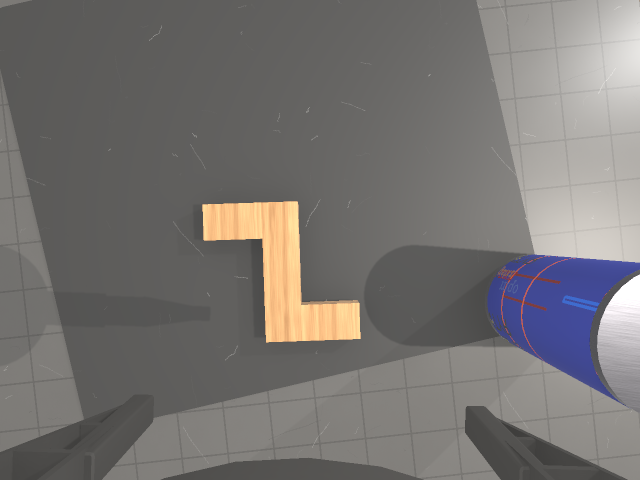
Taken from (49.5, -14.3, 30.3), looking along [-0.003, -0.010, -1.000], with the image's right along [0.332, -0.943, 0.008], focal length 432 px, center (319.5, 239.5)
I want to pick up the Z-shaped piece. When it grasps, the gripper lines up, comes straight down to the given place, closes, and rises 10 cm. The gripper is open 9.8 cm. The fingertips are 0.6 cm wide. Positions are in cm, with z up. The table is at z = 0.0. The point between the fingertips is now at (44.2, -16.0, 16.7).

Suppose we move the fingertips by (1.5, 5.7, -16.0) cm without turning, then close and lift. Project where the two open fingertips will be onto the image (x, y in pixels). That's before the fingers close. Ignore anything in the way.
(169, 268) and (313, 273)

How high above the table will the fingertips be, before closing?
0.7 cm

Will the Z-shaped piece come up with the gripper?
Yes.

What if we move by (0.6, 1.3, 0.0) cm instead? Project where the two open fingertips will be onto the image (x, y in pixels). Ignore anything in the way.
(120, 376) and (431, 387)

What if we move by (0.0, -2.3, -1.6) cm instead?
(232, 411) and (509, 421)

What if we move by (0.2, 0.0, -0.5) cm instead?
(162, 396) and (462, 407)

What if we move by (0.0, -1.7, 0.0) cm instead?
(205, 426) and (515, 437)
